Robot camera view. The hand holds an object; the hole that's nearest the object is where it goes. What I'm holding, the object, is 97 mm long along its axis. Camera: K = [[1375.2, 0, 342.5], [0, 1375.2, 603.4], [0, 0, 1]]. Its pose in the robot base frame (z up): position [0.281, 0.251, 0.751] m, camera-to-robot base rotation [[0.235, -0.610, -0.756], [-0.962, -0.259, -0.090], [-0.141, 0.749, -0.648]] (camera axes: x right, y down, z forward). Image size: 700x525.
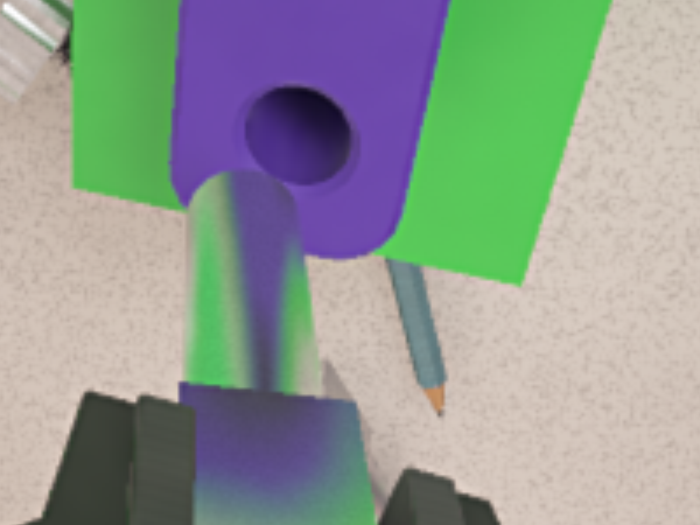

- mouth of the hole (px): (296, 142)
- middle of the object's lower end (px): (243, 225)
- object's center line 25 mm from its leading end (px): (247, 304)
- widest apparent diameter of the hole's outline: 111 px
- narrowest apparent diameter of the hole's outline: 96 px
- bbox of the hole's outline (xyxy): [242, 91, 350, 190]
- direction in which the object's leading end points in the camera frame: [-0.08, -0.63, 0.77]
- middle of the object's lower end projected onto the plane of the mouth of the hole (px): (276, 125)
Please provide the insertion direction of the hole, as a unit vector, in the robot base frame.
[0.00, 0.00, -1.00]
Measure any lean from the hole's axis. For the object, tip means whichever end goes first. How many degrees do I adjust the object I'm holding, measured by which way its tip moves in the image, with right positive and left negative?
9°
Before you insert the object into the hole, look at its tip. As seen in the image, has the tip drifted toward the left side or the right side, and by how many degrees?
The left side, 9 degrees
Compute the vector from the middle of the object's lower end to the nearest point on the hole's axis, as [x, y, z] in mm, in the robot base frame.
[-1.8, -3.7, 0.0]
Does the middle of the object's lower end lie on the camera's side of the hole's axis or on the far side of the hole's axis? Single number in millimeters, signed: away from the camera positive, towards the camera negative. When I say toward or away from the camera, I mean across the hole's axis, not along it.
-2
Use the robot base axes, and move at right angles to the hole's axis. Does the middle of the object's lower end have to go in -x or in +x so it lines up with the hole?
-x
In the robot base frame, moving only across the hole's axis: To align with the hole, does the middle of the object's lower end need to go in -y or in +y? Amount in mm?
4 mm -y
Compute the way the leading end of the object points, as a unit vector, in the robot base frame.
[-0.22, 0.17, -0.96]
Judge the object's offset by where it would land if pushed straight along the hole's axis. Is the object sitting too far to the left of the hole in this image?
Yes
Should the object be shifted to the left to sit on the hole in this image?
No
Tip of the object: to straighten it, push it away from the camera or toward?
Toward
